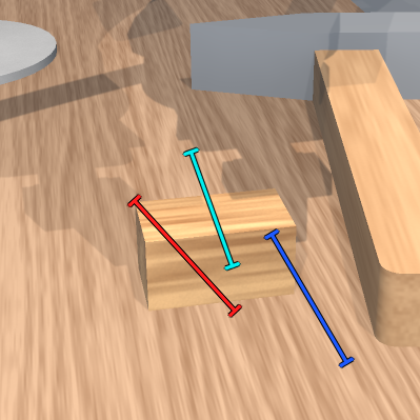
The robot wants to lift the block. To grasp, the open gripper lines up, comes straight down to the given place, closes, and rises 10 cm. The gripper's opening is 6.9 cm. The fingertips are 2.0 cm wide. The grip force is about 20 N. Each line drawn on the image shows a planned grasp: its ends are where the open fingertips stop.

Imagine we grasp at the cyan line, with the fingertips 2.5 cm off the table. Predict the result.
The fingers miss it, and close on air.
